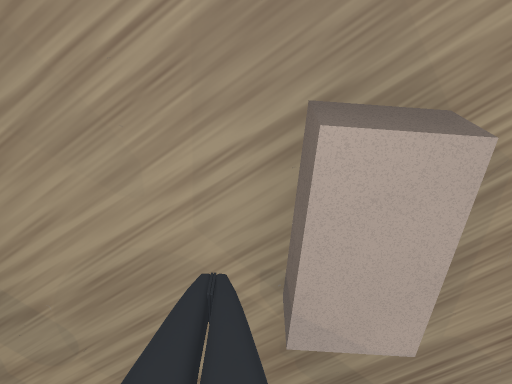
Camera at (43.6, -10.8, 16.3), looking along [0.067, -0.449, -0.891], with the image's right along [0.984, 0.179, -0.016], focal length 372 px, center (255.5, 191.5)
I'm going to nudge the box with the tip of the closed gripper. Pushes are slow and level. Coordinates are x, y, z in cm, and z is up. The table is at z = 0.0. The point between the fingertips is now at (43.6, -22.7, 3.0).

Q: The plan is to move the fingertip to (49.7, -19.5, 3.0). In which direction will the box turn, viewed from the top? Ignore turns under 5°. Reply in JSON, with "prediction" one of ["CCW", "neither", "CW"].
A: {"prediction": "neither"}
